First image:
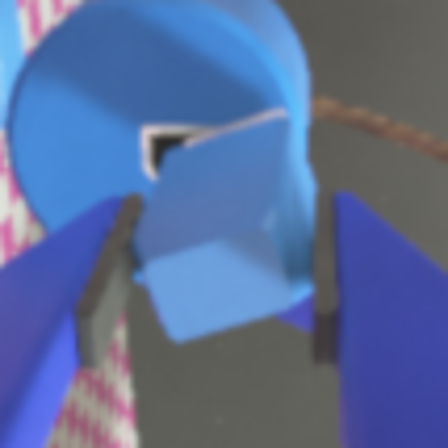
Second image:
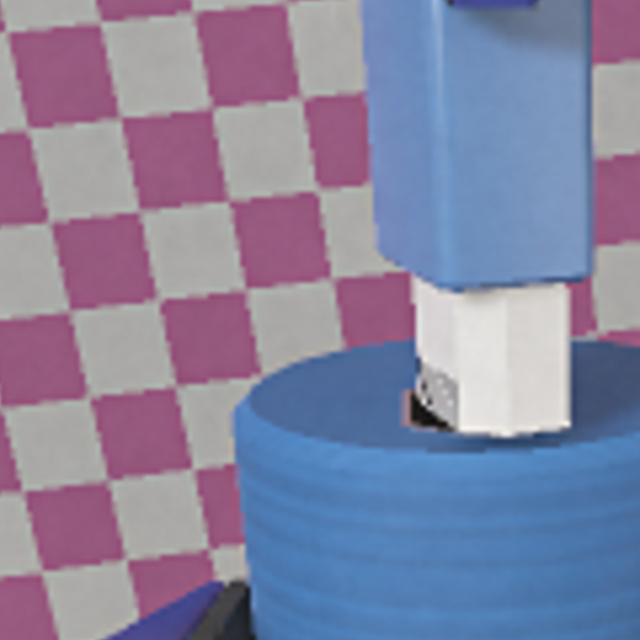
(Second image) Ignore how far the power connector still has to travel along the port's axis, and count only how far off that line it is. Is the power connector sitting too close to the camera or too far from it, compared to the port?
Too close
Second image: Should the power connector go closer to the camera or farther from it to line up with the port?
Farther
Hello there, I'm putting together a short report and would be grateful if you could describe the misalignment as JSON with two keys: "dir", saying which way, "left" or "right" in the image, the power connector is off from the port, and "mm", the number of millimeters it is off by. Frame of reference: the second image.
{"dir": "right", "mm": 2.2}
